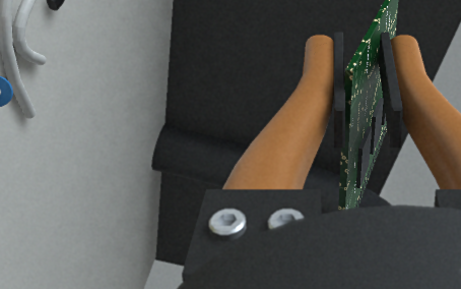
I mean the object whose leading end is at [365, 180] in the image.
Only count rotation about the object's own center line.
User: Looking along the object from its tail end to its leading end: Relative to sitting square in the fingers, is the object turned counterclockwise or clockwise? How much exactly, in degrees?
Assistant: 16° clockwise

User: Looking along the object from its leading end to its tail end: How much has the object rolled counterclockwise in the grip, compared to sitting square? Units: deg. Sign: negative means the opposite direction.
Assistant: 16

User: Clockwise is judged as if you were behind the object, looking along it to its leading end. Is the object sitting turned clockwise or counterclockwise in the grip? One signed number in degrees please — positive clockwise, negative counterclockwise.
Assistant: 16
